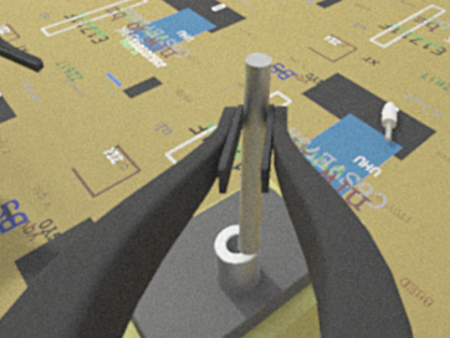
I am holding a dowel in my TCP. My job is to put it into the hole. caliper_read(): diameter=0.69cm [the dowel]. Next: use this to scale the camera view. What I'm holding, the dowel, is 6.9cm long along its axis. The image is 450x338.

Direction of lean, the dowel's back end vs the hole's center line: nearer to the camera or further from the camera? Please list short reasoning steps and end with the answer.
If it were straight, the dowel would be seen about 36° from end-on
It's seen about 40° from end-on
Its back end leans 40 - 36 = 4° further from the camera, so its lower end points nearer to the camera
=> Further
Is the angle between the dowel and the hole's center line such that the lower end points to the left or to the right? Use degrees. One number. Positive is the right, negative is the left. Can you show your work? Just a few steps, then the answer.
Lower end at (248, 246)
50 mm back along its center line: (255, 119)
If it were straight, that would be at (245, 126)
The difference has a component of 10.9 px to the right
At about 3.68 px/mm, that's 10.9 / 3.68 = 3.0 mm
Its back end leans asin(3.0 / 50) = 3° that way, so its lower end points to the left
=> -3
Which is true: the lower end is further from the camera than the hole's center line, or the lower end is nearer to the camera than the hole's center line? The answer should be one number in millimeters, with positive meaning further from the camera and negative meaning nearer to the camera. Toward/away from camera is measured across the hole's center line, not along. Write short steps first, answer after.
Lower end at (248, 246), hole at (237, 243)
Gap along the axis ≈ 5.1 mm
Pushed straight in, it lands at (249, 256)
Its miss has a component of 14.1 px nearer to the camera
Scale that way ≈ 2.7 px/mm
Offset = 14.1 / 2.7 = 5.2 mm
=> -5.2
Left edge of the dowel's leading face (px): (238, 246)
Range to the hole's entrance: 18.9 cm
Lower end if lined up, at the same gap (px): (236, 233)
